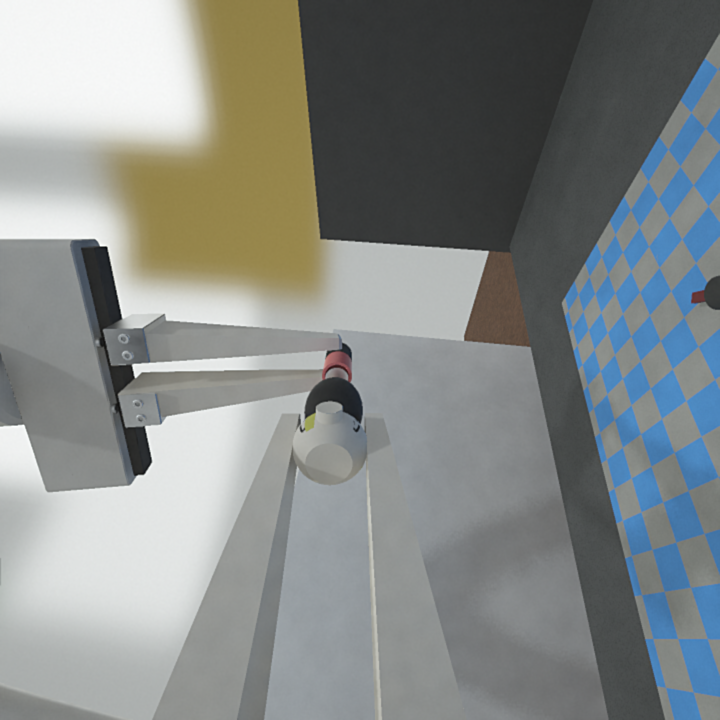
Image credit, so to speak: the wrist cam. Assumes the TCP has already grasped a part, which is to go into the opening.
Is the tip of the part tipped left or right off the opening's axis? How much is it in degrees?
0°
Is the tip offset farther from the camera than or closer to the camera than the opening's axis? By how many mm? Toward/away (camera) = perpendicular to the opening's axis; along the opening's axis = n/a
closer, 0.2 mm
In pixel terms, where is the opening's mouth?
[337, 376]
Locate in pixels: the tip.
[336, 378]
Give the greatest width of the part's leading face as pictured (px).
22 px
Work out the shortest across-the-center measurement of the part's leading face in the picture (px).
20 px
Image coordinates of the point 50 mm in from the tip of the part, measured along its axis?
[331, 432]
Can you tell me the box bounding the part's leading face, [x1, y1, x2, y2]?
[325, 368, 347, 388]
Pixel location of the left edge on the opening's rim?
[325, 375]
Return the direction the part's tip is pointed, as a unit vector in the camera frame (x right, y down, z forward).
[-0.02, -0.34, 0.94]
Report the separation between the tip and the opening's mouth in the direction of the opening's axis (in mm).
3.2 mm
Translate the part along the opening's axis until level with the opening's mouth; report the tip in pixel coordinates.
[337, 375]
